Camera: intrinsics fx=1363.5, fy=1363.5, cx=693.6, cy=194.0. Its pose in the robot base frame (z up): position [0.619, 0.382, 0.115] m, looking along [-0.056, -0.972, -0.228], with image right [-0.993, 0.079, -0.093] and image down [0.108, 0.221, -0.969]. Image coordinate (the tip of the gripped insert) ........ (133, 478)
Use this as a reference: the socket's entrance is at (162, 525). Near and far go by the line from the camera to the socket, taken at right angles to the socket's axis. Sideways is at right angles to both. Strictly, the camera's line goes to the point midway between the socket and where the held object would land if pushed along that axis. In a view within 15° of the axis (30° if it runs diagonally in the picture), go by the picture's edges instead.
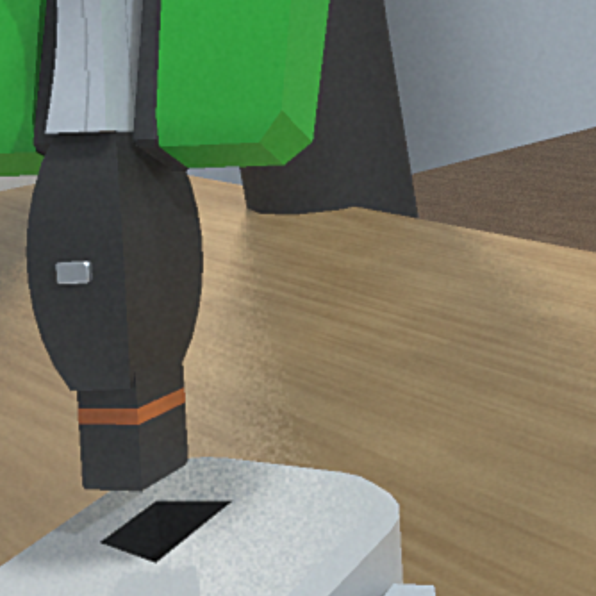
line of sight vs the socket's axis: 64°
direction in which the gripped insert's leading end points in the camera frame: [0.04, 1.00, 0.03]
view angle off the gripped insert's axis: 78°
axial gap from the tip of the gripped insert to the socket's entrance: 3.1 mm
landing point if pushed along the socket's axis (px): (139, 533)

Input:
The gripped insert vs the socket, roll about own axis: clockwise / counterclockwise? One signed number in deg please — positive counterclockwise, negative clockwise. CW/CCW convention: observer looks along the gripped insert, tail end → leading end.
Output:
14

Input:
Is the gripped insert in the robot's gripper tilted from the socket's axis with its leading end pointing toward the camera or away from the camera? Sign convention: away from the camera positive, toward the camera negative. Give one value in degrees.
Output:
-13

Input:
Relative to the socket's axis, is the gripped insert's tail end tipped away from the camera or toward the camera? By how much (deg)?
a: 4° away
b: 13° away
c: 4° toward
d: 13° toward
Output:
b

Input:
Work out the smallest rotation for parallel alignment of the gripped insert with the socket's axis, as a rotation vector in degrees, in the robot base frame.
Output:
[-13, -2, -1]

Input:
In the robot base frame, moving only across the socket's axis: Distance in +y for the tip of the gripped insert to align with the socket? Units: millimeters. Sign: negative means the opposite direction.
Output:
-0.7

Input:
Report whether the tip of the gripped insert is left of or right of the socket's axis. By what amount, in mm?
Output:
1.1 mm left

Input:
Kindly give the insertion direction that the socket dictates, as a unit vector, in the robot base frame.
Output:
[0.10, -0.03, -0.99]

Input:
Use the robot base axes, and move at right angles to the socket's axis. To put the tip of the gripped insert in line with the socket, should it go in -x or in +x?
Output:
-x

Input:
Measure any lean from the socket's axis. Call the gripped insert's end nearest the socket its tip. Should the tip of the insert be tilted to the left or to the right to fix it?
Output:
The tip should be tilted to the right.

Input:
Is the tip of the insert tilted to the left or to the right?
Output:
The tip is tilted to the left.
